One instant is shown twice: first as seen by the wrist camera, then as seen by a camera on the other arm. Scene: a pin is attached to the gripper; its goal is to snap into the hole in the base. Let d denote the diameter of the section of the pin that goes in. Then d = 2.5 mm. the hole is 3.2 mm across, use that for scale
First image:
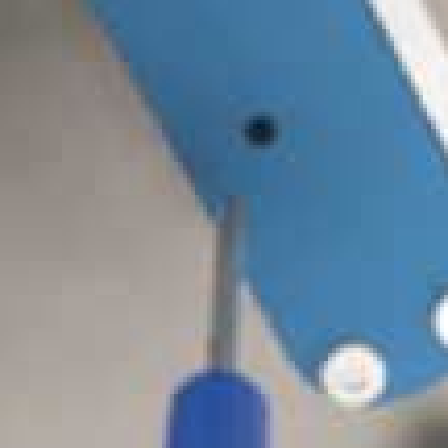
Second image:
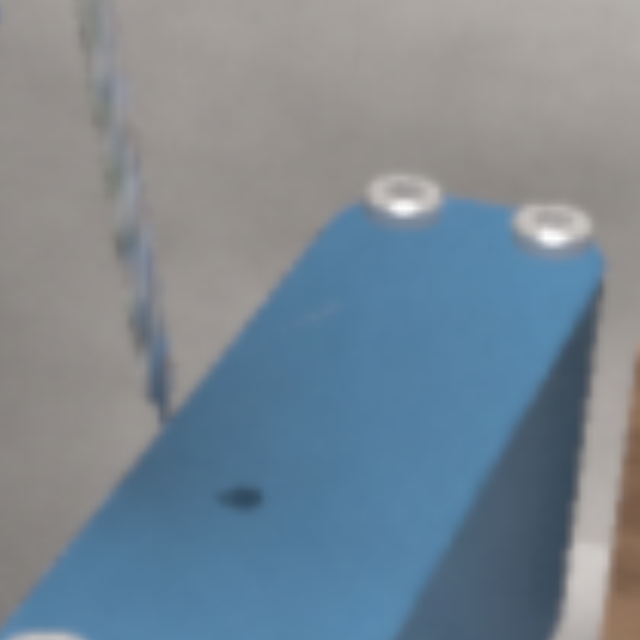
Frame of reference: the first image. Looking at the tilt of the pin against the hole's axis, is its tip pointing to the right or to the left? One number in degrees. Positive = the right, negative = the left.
0
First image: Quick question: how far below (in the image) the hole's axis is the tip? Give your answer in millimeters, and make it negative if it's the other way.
5
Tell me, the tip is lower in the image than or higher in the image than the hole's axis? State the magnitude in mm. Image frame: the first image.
Lower, 5 mm
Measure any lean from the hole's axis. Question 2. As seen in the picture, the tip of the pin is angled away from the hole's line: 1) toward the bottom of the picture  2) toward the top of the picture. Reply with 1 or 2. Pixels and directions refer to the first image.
2
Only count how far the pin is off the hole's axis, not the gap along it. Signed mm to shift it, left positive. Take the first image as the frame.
-3 mm
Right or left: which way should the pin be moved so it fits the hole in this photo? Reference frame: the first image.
right
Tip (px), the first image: (232, 196)
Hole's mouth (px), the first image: (260, 131)
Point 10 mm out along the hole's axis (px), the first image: (258, 154)
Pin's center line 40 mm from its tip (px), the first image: (217, 426)
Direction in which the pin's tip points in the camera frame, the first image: [0.00, -0.44, 0.90]
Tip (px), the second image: (163, 423)
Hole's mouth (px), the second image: (241, 496)
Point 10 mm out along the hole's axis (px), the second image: (246, 370)
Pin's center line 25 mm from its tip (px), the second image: (111, 100)
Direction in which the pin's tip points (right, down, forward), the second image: [0.05, 0.71, 0.70]
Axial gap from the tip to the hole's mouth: 6 mm
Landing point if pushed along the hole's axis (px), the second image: (162, 504)
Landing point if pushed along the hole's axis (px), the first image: (234, 180)
